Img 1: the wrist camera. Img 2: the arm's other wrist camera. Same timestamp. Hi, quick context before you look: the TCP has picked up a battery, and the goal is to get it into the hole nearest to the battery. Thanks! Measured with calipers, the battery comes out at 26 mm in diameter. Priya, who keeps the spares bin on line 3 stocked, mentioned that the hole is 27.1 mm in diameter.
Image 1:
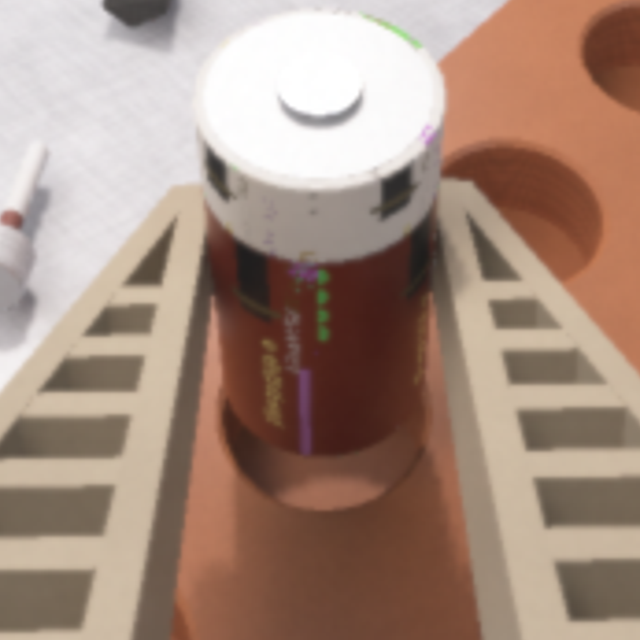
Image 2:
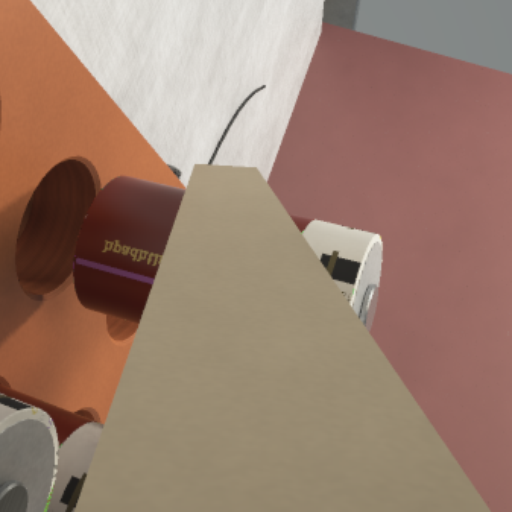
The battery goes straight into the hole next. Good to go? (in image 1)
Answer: Yes. It's lined up and straight, so guide it straight in.
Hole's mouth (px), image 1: (324, 409)
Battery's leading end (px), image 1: (324, 365)
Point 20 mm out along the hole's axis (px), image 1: (324, 325)
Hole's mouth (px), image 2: (61, 228)
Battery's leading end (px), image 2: (108, 241)
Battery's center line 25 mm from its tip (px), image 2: (229, 273)
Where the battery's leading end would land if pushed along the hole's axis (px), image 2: (62, 228)
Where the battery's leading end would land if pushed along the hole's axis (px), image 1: (324, 408)
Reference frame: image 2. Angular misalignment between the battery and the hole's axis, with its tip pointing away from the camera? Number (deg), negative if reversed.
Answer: -1
